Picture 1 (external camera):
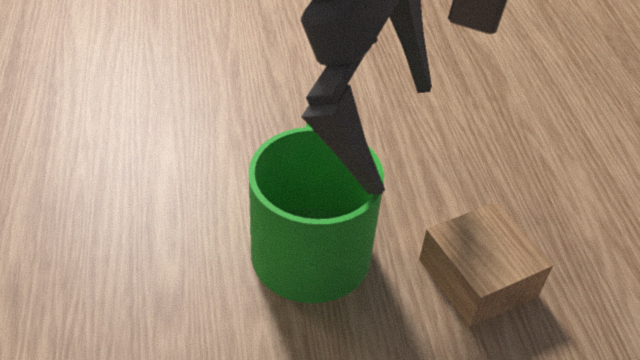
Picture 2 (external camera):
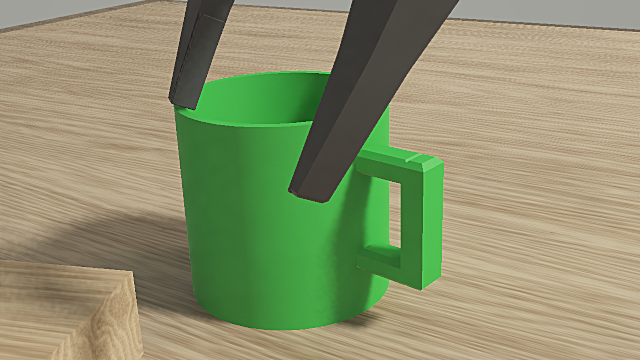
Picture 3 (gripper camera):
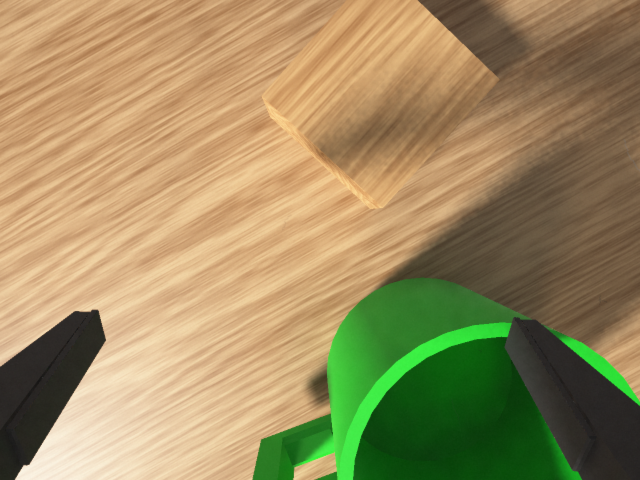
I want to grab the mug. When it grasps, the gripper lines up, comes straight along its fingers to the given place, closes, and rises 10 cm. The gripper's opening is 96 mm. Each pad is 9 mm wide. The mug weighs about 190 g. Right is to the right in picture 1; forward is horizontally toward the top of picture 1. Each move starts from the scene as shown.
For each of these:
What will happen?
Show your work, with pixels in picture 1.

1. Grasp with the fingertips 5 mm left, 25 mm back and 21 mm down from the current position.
Open fingertips: (368, 246) and (415, 142)
Their height above the table: 56 mm
Way in: a finger hits the mug at (347, 217).
Answer: A finger hits the mug on the way in.

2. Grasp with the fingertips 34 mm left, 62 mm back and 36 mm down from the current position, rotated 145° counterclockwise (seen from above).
Open fingertips: (276, 286) and (409, 220)
Their height above the table: 42 mm
Way in: clear.
The fingers overlap it by 17 mm from their tips.
They meet a corner or a slope.
That's too steep for friction to hold.
Answer: It slips out as the fingers close.

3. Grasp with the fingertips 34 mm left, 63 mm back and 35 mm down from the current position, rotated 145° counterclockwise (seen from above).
Open fingertips: (275, 286) and (408, 220)
Their height above the table: 43 mm
Way in: clear.
The fingers overlap it by 15 mm from their tips.
They only catch its edge, so the first finger pushes it aside.
Answer: A finger catches its edge, and pushes it aside.

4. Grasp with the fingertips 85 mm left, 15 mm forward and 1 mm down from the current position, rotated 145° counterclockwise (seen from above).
Open fingertips: (196, 144) and (329, 94)
Their height above the table: 77 mm
Way in: clear.
Between the pads: nothing. They close 10 mm to the side of it.
Answer: The fingers miss it, and close on air.

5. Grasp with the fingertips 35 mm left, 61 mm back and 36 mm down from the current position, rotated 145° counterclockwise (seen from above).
Open fingertips: (275, 284) and (408, 218)
Their height above the table: 42 mm
Way in: clear.
The fingers overlap it by 20 mm from their tips.
They meet a corner or a slope.
That's too steep for friction to hold.
Answer: It slips out as the fingers close.

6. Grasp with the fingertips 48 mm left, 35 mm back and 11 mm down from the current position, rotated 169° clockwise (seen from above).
Open fingertips: (309, 251) and (337, 135)
Their height above the table: 67 mm
Way in: clear.
The fingers overlap it by 13 mm from their tips.
Width at the pads: 78 mm
Once gripped, the pads press on it head-on.
Weight: about 190 g
Center of mass: (313, 214)
The pads can hold that.
Answer: It's held firmly, and lifts cleanly.
